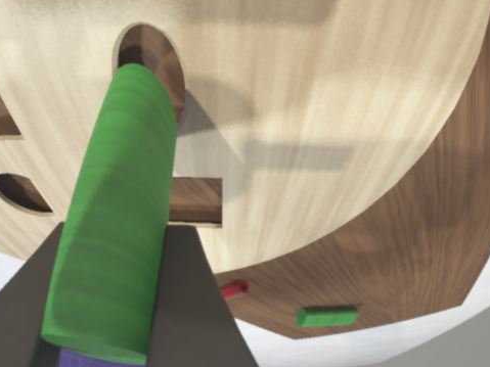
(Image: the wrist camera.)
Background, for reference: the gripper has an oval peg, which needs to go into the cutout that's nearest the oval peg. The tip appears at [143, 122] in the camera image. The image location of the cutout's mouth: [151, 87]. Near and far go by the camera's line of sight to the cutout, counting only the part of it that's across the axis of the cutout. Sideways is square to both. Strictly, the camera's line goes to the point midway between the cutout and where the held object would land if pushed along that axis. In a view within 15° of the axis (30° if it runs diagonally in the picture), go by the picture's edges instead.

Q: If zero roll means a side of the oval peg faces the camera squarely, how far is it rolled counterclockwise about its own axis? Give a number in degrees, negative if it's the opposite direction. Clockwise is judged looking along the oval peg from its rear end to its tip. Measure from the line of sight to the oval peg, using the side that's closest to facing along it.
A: 18
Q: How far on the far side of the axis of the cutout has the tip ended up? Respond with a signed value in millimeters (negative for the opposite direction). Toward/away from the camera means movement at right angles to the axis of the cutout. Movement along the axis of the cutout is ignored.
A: 2.6
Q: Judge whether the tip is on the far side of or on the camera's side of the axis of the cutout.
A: Far side
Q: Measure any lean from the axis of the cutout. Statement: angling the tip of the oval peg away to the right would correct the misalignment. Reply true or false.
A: true
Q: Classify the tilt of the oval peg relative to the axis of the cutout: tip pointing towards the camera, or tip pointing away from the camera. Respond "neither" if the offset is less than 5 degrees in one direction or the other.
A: neither
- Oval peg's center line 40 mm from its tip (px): [108, 332]
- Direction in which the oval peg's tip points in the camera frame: [0.00, -0.79, 0.61]
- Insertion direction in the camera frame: [0.04, -0.79, 0.61]
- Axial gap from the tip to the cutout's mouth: 7.9 mm
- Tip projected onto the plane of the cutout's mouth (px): [150, 97]
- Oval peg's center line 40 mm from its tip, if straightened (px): [97, 331]
